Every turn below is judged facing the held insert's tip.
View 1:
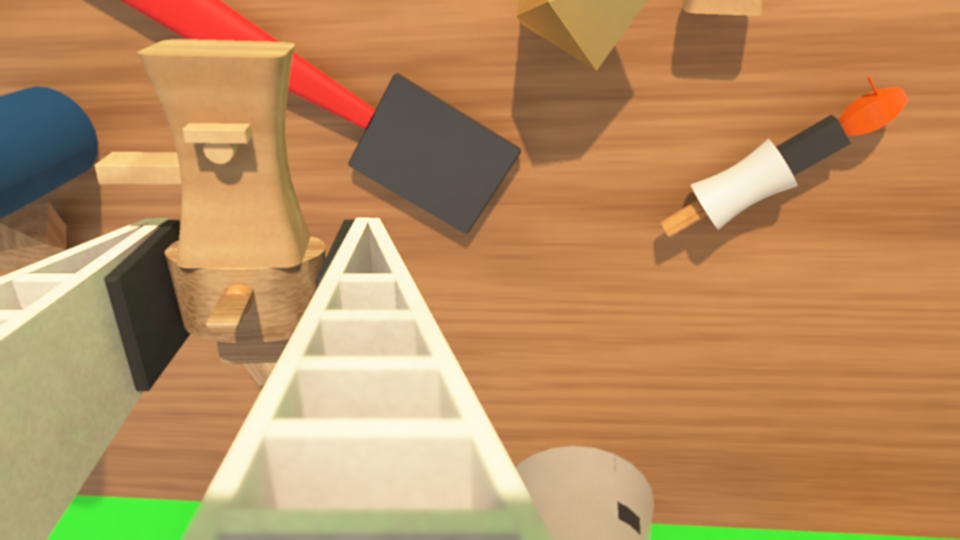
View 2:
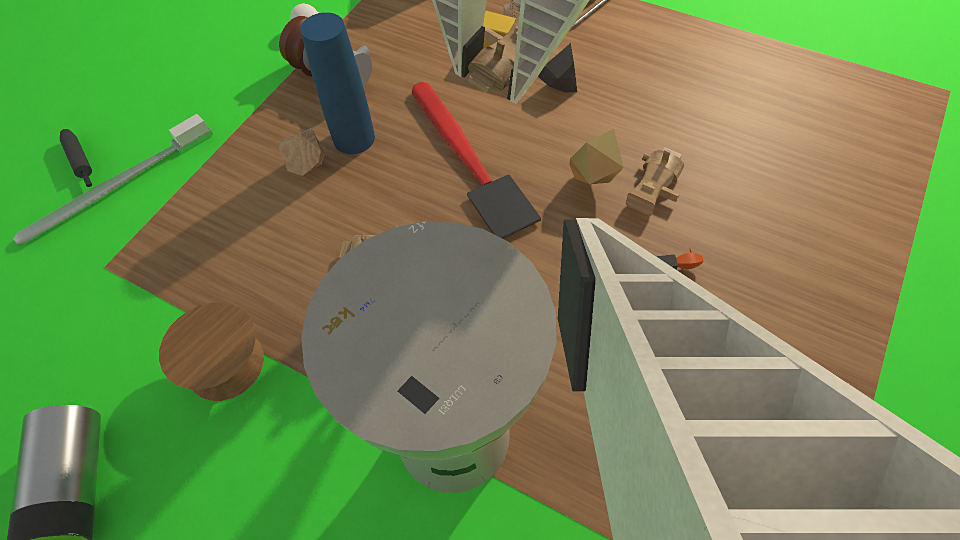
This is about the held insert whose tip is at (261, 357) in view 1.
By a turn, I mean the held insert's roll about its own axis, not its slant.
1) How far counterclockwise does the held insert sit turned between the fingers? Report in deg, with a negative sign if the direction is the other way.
-5.3

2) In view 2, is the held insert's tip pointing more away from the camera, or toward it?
toward
